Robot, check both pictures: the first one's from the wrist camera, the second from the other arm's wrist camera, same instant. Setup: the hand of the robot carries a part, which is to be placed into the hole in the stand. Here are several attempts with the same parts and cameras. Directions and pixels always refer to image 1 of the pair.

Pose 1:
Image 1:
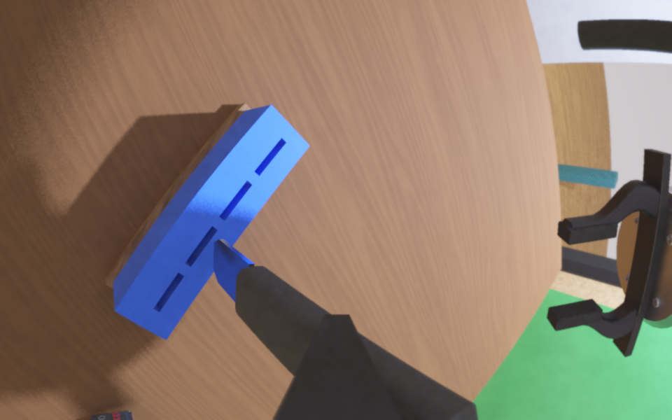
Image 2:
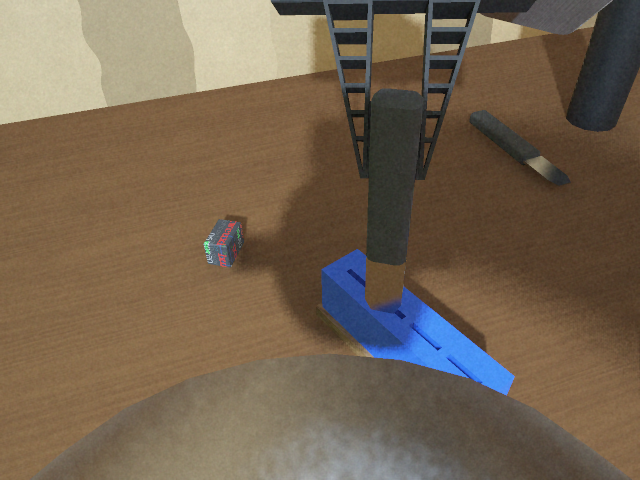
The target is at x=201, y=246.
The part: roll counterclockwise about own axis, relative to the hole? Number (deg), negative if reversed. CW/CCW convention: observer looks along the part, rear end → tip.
36
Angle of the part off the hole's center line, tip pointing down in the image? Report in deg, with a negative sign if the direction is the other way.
-1
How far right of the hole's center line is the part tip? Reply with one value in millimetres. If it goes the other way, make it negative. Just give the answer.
5
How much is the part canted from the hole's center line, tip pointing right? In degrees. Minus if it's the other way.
-1
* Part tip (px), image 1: x=214, y=255

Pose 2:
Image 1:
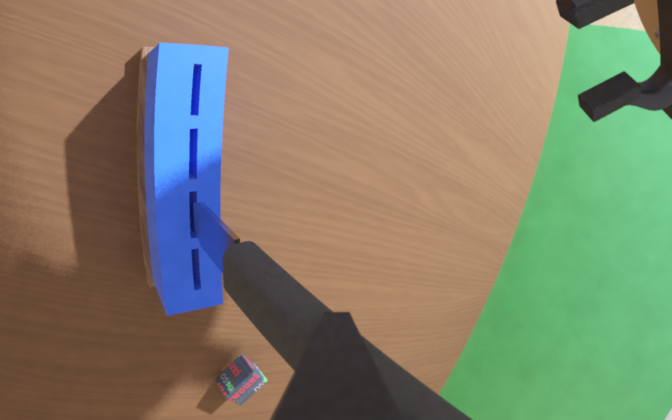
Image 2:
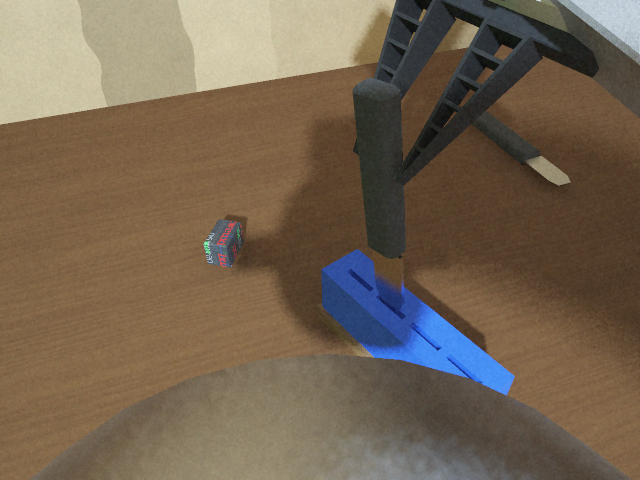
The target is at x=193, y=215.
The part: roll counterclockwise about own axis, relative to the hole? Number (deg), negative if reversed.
3
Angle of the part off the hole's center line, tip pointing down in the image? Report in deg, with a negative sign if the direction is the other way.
-6
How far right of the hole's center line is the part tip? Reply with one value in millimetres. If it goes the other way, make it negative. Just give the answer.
0
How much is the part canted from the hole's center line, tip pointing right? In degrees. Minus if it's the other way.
-4
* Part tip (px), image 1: x=194, y=216

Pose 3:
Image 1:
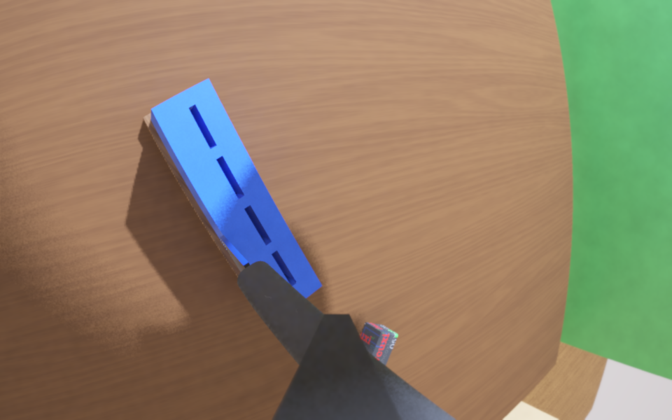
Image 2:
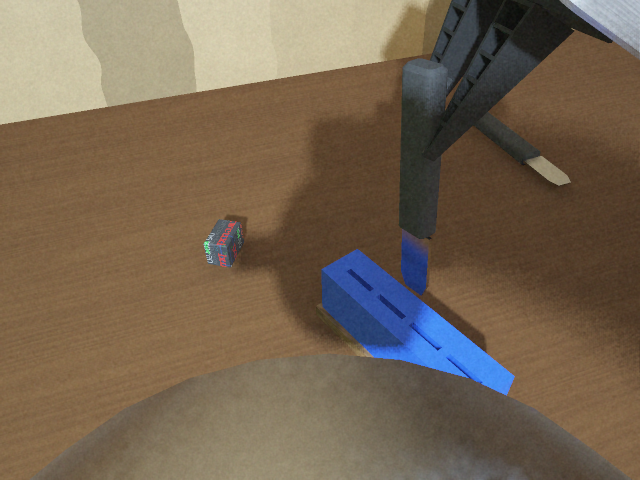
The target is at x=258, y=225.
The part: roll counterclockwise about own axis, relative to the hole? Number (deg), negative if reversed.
-1
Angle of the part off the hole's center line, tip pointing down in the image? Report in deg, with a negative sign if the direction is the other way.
-6
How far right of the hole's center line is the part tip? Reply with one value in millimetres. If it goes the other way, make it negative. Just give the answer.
-15
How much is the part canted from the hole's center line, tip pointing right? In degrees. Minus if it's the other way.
-2
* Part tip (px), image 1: x=227, y=248

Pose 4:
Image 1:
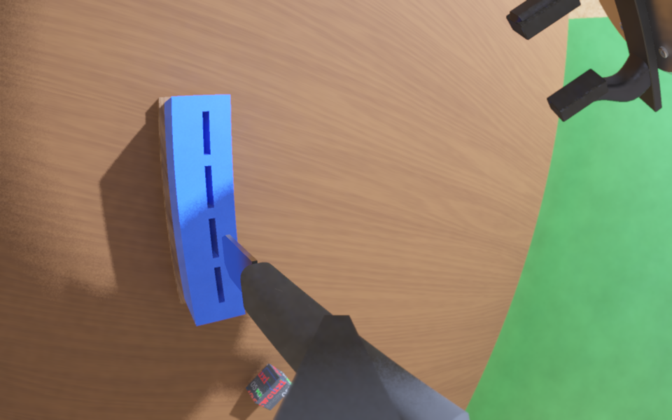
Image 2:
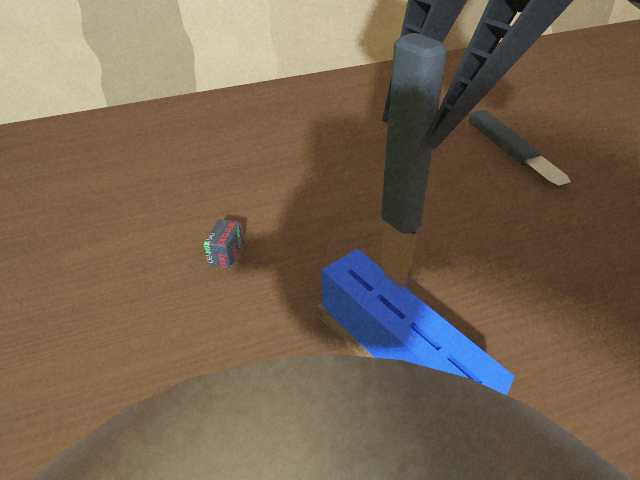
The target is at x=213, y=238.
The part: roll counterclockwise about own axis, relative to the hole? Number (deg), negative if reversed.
0
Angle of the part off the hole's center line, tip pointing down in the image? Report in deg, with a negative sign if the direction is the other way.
0
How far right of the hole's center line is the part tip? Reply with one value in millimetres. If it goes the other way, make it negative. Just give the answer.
0
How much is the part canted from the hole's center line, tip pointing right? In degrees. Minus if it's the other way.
0
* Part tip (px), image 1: x=224, y=250

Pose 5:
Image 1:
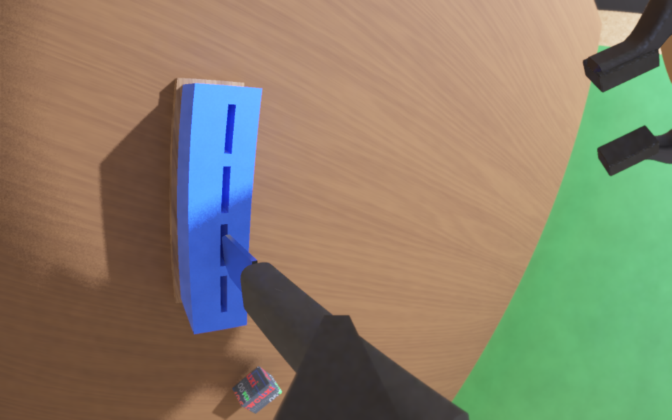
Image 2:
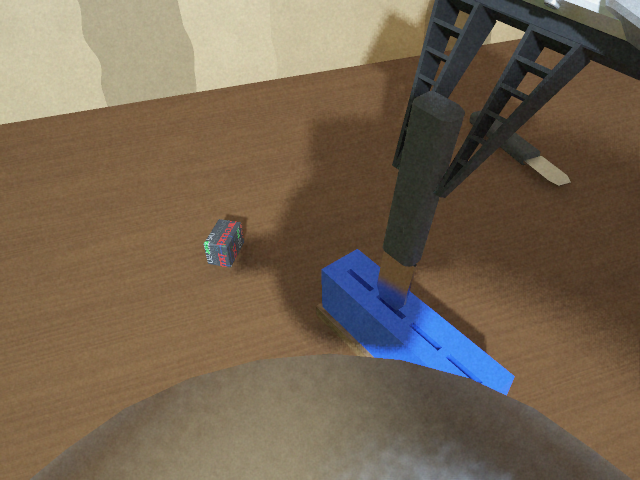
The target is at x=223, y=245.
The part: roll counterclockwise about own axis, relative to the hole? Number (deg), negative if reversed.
5
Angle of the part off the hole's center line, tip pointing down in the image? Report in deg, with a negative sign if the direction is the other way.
6
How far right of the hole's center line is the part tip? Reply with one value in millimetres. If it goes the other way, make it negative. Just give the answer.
0
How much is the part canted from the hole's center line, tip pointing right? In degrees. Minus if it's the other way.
-1
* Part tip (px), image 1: x=224, y=250

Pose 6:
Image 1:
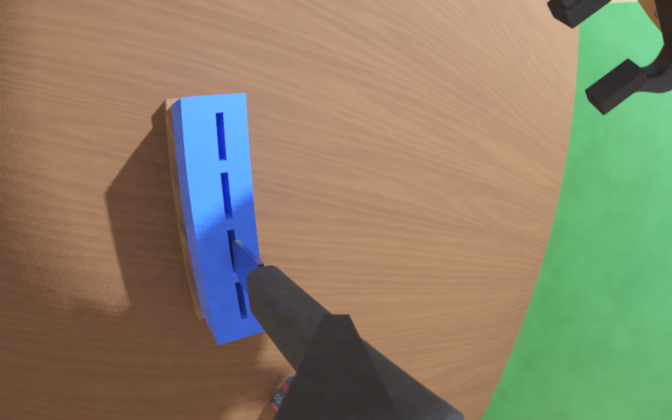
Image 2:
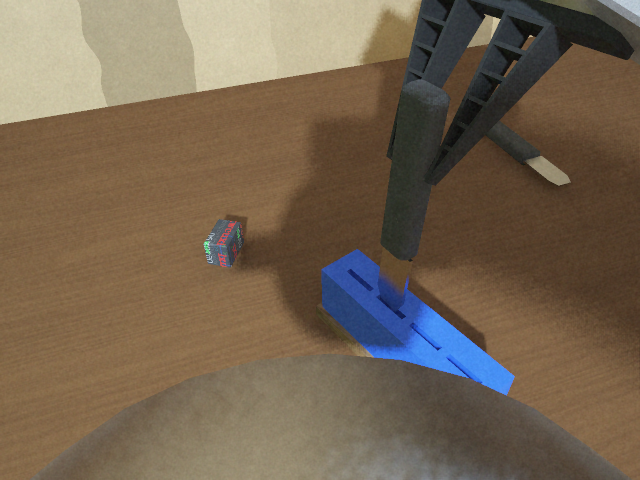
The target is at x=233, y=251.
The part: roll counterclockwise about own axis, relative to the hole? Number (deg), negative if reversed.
-2
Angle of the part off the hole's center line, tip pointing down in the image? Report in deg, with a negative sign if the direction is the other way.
1
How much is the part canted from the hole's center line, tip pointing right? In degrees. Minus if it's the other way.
2
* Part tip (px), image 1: x=234, y=255
